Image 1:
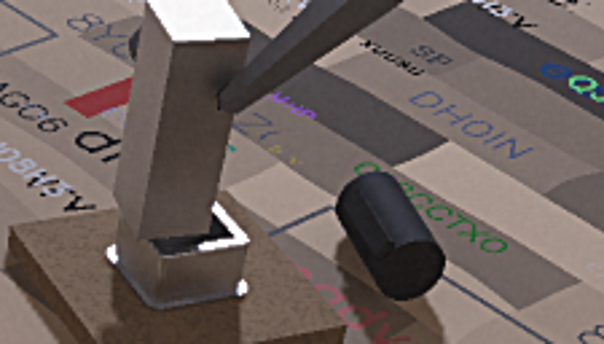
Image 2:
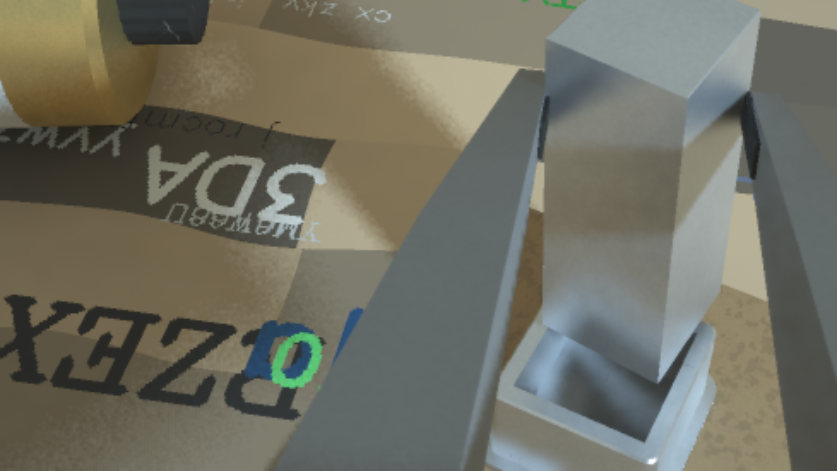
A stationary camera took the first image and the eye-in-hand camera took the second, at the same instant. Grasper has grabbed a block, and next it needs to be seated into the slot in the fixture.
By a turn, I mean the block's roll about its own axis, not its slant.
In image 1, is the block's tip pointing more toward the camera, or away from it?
Away
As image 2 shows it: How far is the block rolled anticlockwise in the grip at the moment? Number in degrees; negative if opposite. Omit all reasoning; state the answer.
-28
